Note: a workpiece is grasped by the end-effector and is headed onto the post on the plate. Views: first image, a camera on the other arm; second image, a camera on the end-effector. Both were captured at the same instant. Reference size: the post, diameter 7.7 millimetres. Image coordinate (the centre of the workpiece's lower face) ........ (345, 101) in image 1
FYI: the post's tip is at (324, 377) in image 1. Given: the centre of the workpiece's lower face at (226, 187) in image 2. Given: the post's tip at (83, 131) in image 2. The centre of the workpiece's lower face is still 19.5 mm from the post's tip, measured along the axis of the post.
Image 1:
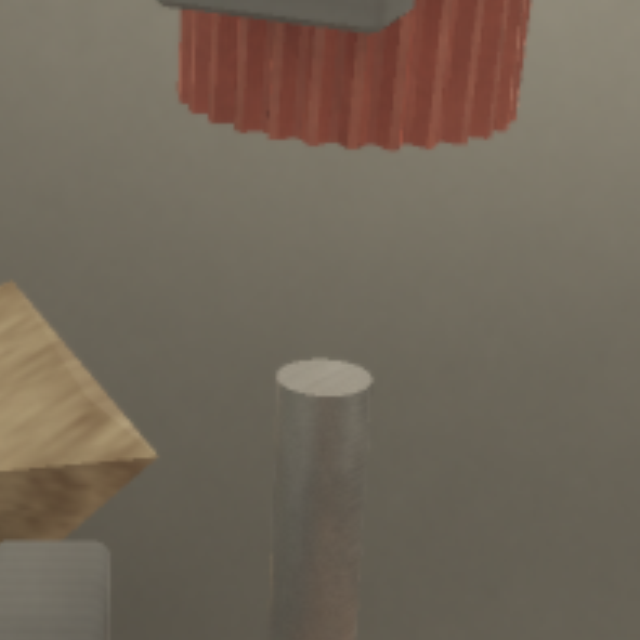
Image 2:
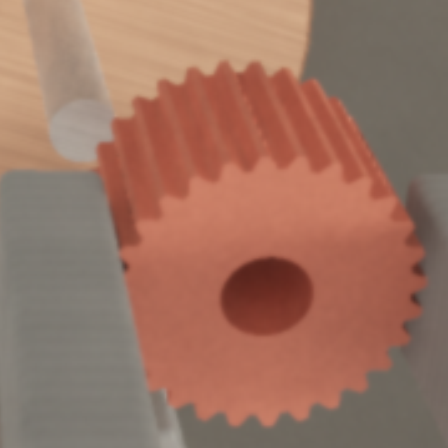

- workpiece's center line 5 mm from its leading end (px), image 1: (351, 40)
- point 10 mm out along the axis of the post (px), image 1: (330, 259)
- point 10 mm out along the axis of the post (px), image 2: (93, 171)
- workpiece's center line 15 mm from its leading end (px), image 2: (256, 269)
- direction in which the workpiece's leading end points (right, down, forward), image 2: [-0.02, -0.42, 0.91]
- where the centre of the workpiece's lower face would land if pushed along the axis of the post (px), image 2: (192, 107)
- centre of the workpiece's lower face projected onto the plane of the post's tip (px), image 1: (334, 323)
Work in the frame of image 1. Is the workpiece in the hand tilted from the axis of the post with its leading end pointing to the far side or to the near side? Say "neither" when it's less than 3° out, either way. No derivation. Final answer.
neither
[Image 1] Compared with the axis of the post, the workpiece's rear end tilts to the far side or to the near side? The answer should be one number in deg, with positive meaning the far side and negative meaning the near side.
-1
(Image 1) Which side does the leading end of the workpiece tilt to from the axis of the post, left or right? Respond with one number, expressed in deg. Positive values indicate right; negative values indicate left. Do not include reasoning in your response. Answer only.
-2
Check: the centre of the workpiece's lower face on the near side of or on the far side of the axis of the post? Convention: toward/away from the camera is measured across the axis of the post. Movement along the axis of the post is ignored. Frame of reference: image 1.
far side
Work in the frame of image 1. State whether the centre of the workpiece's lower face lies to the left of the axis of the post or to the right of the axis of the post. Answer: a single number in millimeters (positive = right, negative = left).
+0.6
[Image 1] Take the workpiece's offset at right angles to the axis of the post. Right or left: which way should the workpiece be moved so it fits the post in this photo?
left
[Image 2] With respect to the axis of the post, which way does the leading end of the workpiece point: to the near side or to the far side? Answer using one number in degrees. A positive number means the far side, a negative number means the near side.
-2
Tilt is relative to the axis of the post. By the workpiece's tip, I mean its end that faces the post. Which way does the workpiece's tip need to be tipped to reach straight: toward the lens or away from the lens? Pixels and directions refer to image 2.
Away from the lens, by 2°.
